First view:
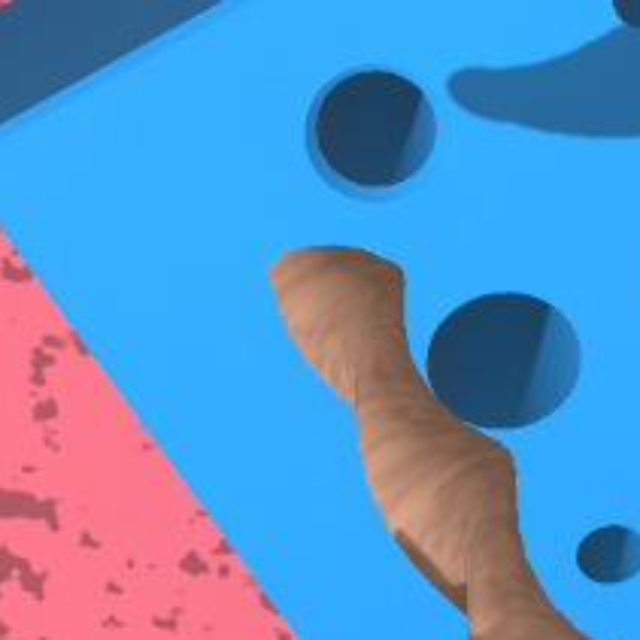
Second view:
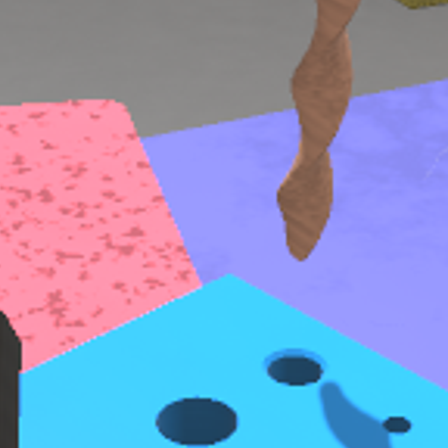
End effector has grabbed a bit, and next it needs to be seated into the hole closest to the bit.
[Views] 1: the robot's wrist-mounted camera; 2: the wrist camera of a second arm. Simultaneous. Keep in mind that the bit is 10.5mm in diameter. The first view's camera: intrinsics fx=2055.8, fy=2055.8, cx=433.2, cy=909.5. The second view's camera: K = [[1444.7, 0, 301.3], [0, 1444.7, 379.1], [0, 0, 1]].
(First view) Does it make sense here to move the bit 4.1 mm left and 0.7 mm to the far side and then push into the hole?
Not yet. That move goes the wrong way. Swing the bit's back end 16.4 degrees left, pivoting on its leading end. Move the bit 4.1 mm right and 0.7 mm to the far side. Then slide it straight in.
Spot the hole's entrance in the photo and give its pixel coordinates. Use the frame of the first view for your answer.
x=376, y=135
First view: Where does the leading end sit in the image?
x=329, y=271
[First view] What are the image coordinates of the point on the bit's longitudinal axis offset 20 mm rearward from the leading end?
x=402, y=403
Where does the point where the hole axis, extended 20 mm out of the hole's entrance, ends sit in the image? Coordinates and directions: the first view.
x=378, y=243
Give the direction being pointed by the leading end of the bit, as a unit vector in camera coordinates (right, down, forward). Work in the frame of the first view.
[-0.31, -0.70, 0.64]
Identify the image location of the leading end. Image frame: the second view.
x=297, y=241
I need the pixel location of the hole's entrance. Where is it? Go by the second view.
x=295, y=366
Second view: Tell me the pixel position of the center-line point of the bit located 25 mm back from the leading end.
x=312, y=142
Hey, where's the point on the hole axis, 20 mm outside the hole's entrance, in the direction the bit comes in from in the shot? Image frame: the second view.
x=299, y=279
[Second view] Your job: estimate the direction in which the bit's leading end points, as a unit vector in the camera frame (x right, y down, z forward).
[-0.11, 0.63, 0.77]
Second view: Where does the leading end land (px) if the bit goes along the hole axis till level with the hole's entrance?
x=292, y=355
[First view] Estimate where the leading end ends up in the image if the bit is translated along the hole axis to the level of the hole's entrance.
x=331, y=127
